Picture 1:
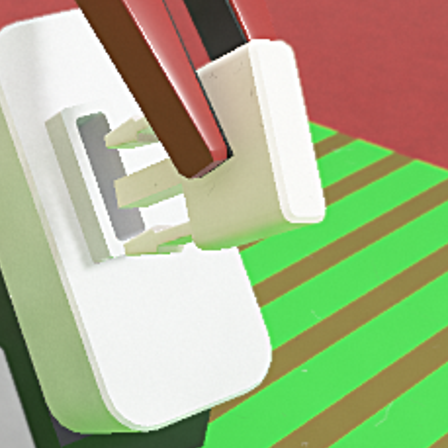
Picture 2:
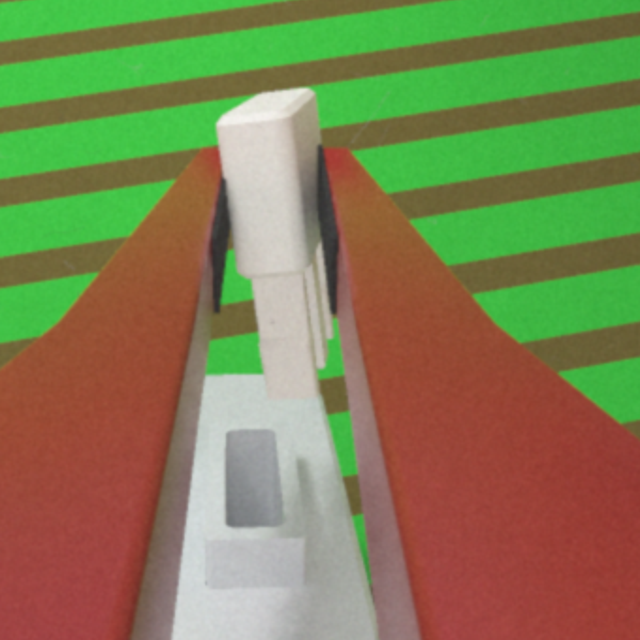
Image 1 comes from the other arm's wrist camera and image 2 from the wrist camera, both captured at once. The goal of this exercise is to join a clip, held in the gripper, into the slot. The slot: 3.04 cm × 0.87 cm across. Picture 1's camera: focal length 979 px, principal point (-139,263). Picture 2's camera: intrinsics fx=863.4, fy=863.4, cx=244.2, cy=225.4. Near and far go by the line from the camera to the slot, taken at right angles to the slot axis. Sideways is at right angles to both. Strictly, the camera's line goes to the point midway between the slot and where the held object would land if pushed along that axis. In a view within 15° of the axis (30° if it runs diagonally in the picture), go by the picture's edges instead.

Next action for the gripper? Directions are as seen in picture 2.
Swing the clip's rear end 7 degrees right, pivoting on its leading end. Twist it 12 degrees counterclockwise, as seen from its rear end. Shift the clip 0.84 cm left and 0.70 cm towards the camera. Then guide it straight in.

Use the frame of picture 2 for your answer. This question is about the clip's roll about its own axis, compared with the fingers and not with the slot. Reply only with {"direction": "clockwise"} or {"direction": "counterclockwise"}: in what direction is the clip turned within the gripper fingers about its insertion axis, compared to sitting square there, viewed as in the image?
{"direction": "clockwise"}

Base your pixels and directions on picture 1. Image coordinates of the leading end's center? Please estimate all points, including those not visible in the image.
(128,195)

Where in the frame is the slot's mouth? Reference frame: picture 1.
(111,175)

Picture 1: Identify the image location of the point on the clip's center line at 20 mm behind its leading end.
(196,167)

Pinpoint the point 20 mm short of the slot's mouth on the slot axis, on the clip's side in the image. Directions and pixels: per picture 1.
(163,150)

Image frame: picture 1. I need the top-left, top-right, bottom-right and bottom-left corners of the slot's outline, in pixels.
(73,118), (104,110), (148,233), (117,243)

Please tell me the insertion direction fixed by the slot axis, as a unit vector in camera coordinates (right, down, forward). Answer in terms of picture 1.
[-0.31, 0.18, 0.93]

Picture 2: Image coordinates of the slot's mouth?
(252,473)

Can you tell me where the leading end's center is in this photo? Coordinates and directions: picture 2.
(303,363)

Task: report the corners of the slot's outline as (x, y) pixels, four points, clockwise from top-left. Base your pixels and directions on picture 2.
(225,429), (274,428), (285,526), (224,528)

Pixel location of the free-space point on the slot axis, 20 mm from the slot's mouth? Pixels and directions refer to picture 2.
(250,354)

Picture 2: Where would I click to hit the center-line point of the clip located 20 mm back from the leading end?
(288,245)

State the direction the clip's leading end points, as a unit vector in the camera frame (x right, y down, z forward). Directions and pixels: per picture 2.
[0.14, 0.96, 0.22]

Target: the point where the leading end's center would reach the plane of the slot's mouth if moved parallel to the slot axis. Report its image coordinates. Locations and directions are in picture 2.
(303,451)

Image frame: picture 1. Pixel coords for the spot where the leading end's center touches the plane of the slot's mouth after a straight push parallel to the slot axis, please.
(89,212)
